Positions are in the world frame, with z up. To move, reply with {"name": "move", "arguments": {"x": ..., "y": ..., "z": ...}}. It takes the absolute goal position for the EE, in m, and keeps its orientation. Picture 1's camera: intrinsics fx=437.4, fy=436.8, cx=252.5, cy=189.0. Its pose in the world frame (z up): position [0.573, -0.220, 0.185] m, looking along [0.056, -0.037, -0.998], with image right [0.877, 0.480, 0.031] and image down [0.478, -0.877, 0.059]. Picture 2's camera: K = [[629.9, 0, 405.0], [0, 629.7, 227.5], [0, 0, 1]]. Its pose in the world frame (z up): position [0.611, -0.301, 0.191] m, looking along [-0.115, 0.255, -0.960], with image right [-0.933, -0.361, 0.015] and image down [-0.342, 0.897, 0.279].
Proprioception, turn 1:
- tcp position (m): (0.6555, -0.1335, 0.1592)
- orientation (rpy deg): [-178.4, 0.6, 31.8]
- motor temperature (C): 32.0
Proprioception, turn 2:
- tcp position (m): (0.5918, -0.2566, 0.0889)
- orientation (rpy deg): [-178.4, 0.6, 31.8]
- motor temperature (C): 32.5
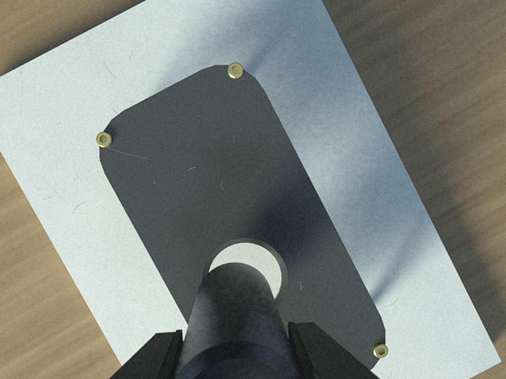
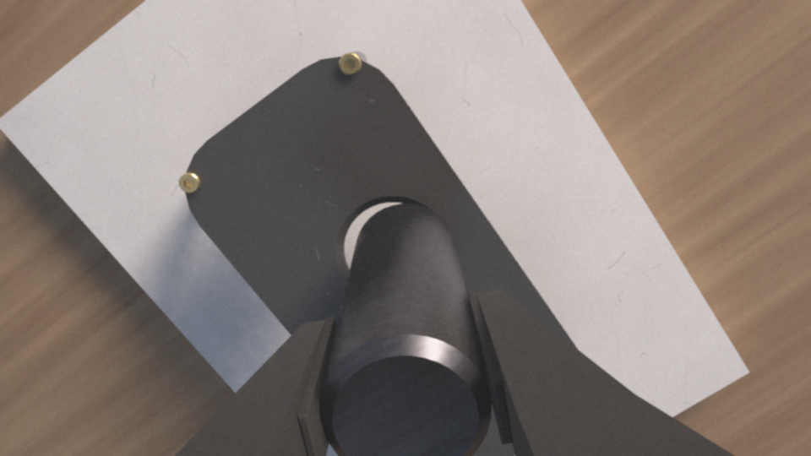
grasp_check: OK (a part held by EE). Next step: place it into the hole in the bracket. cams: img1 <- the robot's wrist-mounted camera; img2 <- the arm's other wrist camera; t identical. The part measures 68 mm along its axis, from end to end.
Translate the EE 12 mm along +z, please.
{"name": "move", "arguments": {"x": 0.5918, "y": -0.2566, "z": 0.1009}}
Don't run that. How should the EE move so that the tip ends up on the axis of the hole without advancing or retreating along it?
{"name": "move", "arguments": {"x": 0.5933, "y": -0.2522, "z": 0.0889}}
